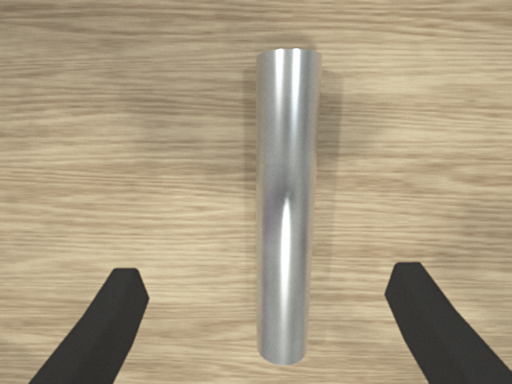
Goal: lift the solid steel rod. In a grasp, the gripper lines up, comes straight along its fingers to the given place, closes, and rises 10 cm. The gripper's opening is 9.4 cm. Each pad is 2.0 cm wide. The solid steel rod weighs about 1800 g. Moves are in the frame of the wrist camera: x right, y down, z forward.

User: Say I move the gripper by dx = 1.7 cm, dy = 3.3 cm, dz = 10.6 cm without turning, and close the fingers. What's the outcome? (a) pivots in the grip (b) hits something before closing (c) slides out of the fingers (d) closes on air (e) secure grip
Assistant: a

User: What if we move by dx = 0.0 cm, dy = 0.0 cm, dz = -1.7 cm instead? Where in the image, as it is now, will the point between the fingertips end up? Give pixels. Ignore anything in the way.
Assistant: (267, 299)

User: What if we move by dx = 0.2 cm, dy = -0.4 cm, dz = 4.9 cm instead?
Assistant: (265, 246)
